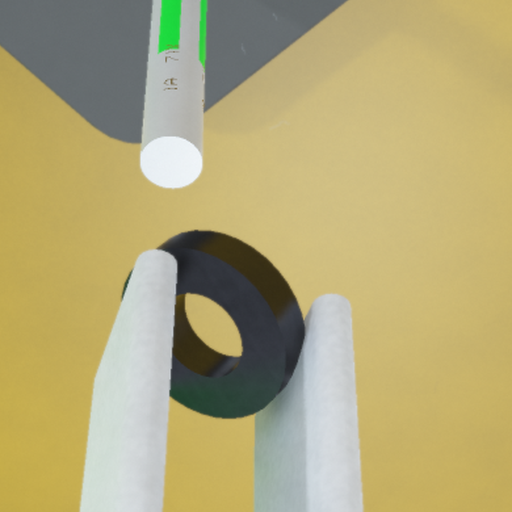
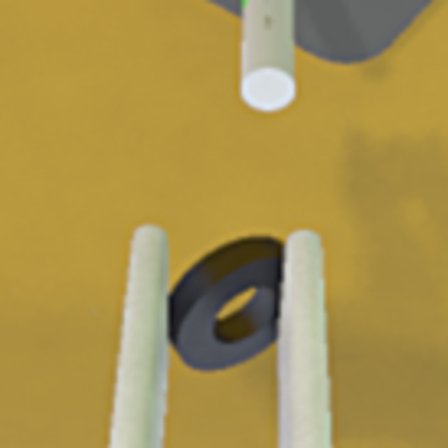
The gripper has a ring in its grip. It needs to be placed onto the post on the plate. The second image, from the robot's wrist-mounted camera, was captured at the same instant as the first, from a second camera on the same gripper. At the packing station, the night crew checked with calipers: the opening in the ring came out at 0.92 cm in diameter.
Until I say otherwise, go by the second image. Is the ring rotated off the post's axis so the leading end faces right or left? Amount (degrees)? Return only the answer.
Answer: Left, 32°
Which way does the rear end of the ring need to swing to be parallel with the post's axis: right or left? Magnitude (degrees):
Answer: Left, 32°
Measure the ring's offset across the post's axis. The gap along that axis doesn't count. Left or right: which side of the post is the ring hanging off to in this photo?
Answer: left
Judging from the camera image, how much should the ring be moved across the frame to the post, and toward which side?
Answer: 4.9 mm toward the right
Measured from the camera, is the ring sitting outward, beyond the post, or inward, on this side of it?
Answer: Outward
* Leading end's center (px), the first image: (224,315)
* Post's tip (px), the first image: (171,162)
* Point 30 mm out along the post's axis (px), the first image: (161,335)
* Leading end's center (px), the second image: (226,292)
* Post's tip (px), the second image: (268,89)
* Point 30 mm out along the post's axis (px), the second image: (268,244)
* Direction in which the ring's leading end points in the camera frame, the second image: [-0.52, -0.70, 0.48]
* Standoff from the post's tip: 32.2 mm
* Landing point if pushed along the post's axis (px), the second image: (232,123)
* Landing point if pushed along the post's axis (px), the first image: (225,129)
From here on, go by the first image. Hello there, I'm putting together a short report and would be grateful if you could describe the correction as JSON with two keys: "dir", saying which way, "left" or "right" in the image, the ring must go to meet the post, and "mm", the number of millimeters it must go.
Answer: {"dir": "left", "mm": 6.2}
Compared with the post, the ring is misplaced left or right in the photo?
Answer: Right
